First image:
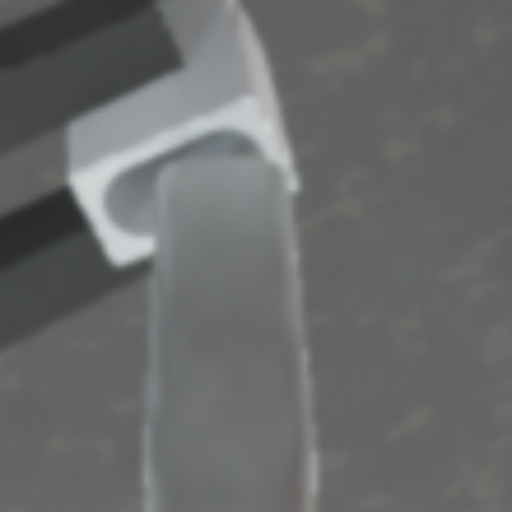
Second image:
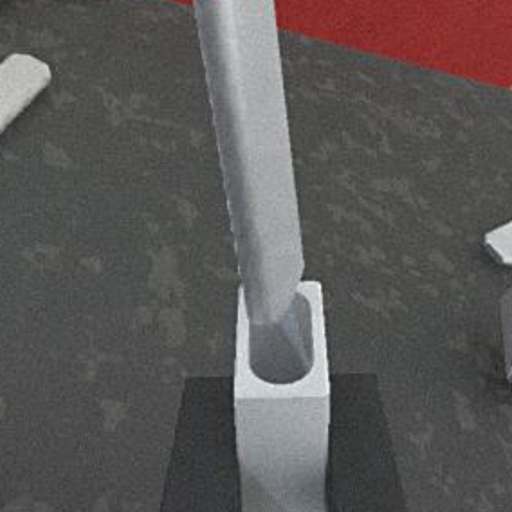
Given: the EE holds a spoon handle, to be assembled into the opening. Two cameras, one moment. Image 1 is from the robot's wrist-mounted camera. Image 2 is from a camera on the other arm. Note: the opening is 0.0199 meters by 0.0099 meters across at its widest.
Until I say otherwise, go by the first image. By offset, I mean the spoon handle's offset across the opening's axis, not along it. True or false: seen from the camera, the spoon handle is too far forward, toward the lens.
True

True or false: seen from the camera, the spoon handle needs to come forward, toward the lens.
False

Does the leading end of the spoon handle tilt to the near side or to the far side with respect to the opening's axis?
Far side

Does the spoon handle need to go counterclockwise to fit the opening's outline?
Yes

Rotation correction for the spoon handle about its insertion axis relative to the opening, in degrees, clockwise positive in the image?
-24
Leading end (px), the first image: (223, 166)
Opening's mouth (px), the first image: (184, 183)
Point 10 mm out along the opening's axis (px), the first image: (191, 226)
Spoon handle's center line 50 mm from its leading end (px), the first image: (228, 397)
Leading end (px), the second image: (278, 307)
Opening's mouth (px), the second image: (280, 332)
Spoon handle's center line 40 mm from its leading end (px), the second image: (248, 93)
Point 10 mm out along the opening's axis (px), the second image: (279, 282)
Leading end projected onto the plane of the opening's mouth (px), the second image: (278, 309)
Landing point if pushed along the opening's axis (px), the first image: (222, 164)
